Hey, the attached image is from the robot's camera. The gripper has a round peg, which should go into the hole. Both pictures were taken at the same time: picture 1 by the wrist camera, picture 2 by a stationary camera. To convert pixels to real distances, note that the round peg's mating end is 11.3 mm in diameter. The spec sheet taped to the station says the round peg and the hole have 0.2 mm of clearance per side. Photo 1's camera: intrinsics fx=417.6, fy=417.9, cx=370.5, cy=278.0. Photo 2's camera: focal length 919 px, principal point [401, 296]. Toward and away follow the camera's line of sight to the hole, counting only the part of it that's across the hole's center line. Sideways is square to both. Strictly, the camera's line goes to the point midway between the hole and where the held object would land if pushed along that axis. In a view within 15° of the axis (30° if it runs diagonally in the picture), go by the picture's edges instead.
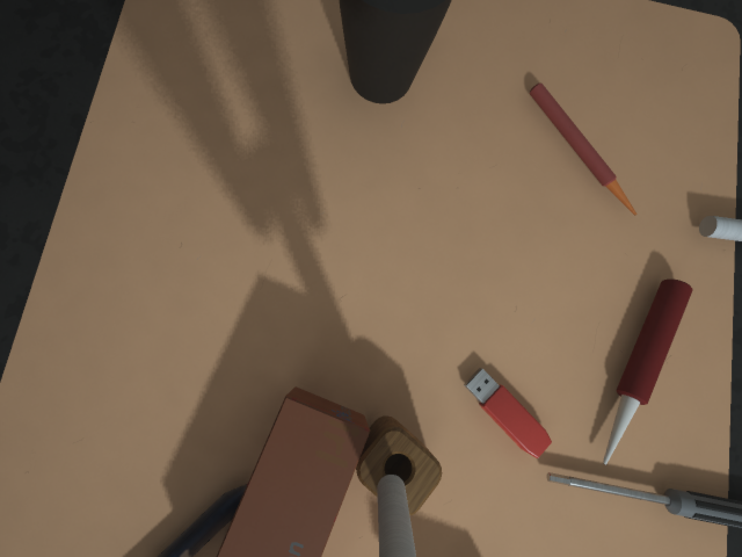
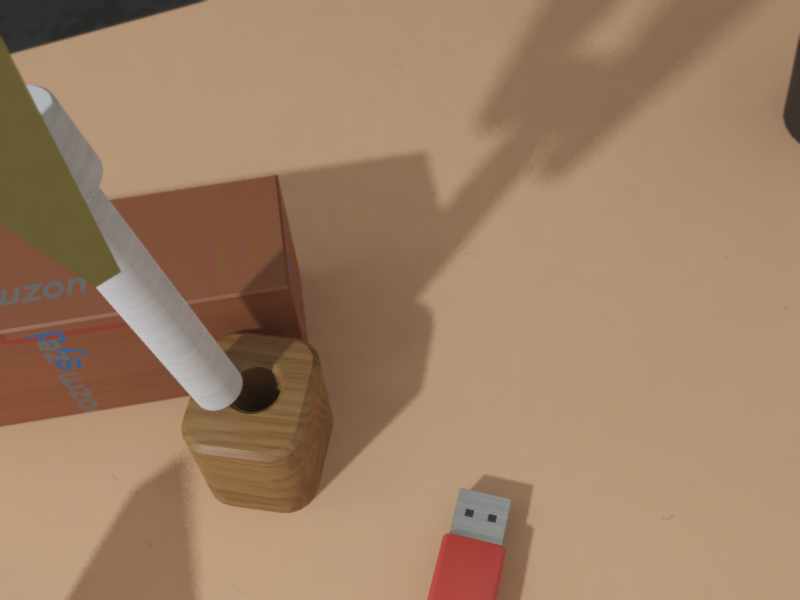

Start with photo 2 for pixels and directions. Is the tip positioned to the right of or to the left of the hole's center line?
left
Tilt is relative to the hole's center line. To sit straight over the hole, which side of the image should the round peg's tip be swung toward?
Left
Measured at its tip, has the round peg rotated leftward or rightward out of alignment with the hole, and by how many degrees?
Rightward, 9.9°
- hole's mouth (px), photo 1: [398, 469]
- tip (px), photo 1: [391, 488]
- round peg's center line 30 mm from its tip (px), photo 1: [395, 533]
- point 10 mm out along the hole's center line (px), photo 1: [402, 476]
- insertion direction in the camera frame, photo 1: [-0.08, 0.16, 0.98]
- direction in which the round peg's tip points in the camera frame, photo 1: [0.00, 0.00, 1.00]
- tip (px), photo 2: [218, 387]
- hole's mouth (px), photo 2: [254, 386]
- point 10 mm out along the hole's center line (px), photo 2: [245, 362]
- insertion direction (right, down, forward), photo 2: [0.05, 0.59, 0.81]
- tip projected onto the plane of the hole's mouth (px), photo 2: [219, 390]
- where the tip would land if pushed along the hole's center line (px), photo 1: [390, 487]
